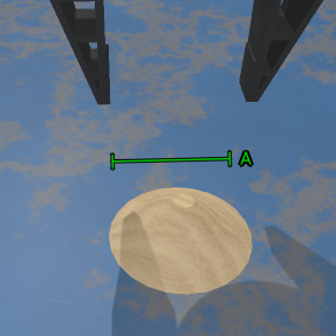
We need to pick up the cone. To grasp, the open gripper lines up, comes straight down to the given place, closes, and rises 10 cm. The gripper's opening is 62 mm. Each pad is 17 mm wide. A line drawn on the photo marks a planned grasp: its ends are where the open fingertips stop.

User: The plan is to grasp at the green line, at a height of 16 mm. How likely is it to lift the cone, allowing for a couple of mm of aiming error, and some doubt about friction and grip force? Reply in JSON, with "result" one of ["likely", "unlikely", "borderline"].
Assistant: {"result": "unlikely"}
